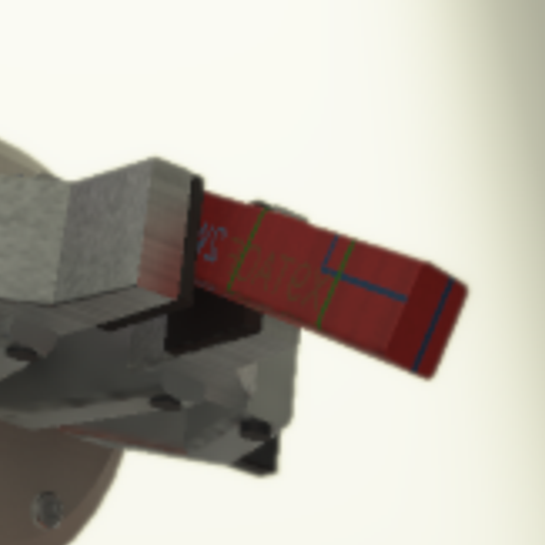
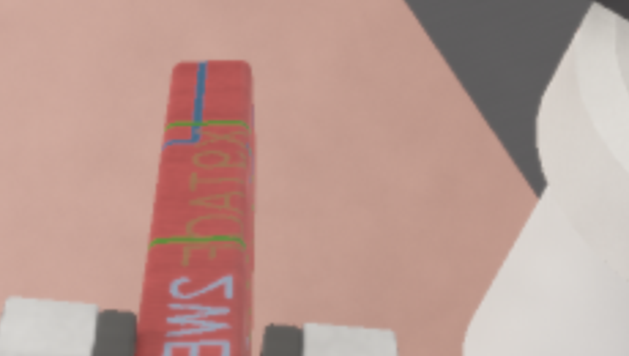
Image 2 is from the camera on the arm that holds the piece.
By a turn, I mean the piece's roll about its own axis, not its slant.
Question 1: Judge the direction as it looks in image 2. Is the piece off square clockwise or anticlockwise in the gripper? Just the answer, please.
Anticlockwise
